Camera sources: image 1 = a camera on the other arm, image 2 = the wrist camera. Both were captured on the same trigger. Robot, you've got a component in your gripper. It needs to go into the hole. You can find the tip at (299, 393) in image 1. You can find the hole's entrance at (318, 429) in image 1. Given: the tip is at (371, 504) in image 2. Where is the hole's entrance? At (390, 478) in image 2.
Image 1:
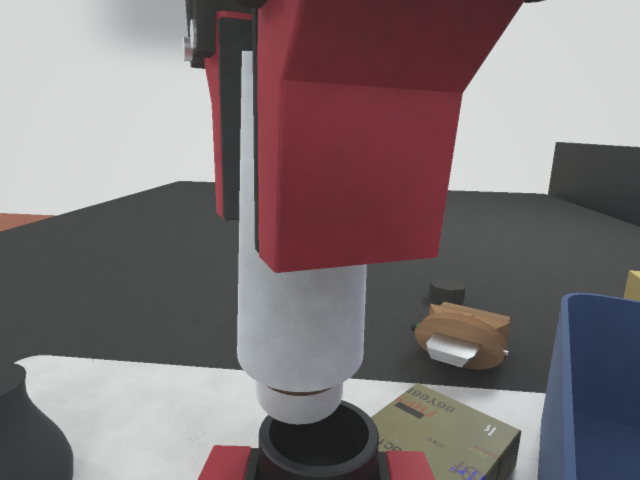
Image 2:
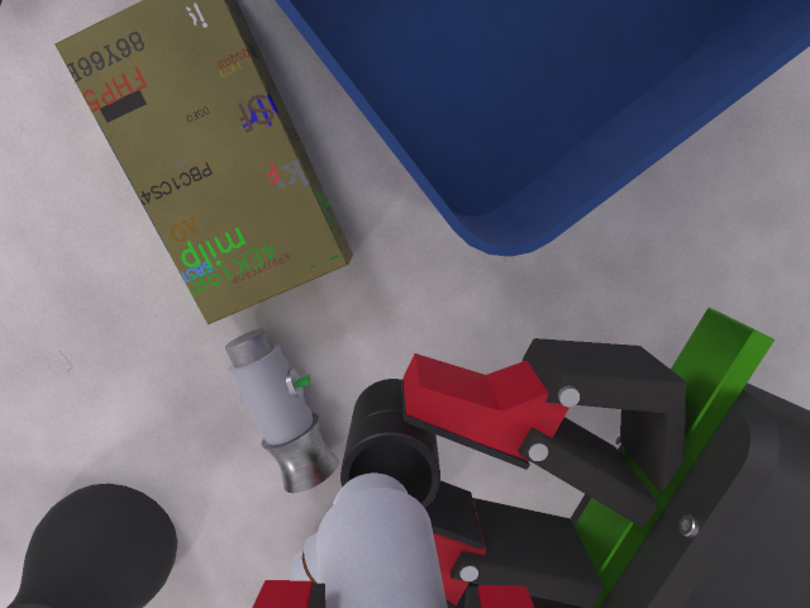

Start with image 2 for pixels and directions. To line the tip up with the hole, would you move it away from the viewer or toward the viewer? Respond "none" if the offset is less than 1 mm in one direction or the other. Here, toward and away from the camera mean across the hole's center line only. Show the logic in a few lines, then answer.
Image 2: tip at (371, 504), hole at (390, 478)
Image 1: tip at (299, 393), hole at (318, 429)
Let g be the gap along the axis, d the offset away from image 2's camera, and s the offset to the right in image 2
s ≈ -3.8 mm
In image 2 it looks 5.5 mm out along the axis: 0.54 g + 0.84 d + 0.02 s = 5.5
In image 1 it looks 6.4 mm out along the axis: 0.8 g - 0.2 d - 0.57 s = 6.4
Solving: g = 6.0 mm, d = 2.8 mm
So: Toward
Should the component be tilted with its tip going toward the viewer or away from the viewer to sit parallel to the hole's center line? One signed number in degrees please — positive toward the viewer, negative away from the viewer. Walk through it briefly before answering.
If it were straight, the component would be seen about 35° from end-on
It's seen about 37° from end-on
Its rear end leans 37 - 35 = 2° away from the viewer, so its tip points toward the viewer
So: -2
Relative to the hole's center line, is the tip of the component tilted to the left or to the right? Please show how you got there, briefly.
Tip at (371, 504)
20 mm back along its center line: (379, 574)
If it were straight, that would be at (364, 571)
The difference has a component of 14.9 px to the right
At about 5.48 px/mm, that's 14.9 / 5.48 = 2.7 mm
Its rear end leans asin(2.7 / 20) = 8° that way, so its tip points to the left
So: Left
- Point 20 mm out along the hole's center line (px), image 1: (321, 332)
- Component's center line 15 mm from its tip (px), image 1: (301, 326)
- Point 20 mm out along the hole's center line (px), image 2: (387, 537)
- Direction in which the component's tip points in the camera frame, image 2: [-0.13, -0.29, 0.95]
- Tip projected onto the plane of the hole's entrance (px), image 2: (373, 488)
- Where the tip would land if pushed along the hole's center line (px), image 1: (299, 420)
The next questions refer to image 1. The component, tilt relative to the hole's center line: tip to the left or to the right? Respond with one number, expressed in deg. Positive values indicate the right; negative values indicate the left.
-1
